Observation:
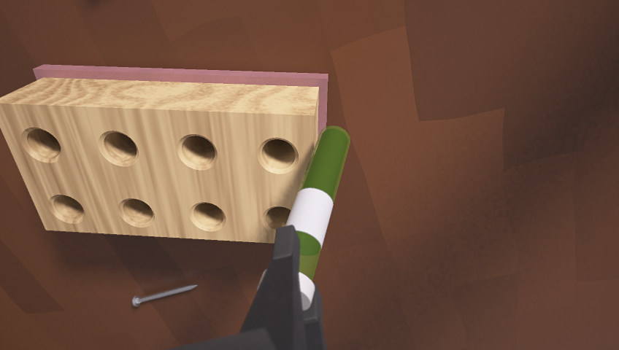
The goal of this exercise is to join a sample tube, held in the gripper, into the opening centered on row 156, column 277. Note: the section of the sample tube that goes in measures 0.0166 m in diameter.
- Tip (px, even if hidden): (335, 137)
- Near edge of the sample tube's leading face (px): (337, 126)
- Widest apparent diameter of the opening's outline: 34 px
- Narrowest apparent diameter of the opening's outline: 29 px
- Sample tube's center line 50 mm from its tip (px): (312, 208)
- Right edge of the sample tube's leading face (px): (348, 141)
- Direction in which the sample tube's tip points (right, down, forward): [0.24, -0.68, 0.69]
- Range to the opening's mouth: 21.5 cm
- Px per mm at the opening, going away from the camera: 1.6
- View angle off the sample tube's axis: 40 deg
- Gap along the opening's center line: 3.2 mm
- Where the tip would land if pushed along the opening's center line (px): (335, 134)
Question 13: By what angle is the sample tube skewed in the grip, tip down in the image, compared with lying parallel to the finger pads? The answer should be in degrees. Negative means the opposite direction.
-13
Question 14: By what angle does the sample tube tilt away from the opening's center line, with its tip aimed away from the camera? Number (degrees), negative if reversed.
-15
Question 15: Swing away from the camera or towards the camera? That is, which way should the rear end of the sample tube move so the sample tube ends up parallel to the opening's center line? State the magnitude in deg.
Towards, 15 deg
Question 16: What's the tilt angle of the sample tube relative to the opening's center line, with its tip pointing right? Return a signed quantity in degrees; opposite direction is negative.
+8
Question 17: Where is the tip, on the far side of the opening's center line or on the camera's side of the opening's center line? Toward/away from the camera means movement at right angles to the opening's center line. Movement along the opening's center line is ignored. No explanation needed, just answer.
Camera's side
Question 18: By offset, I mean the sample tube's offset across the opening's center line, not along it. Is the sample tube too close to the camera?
Yes.
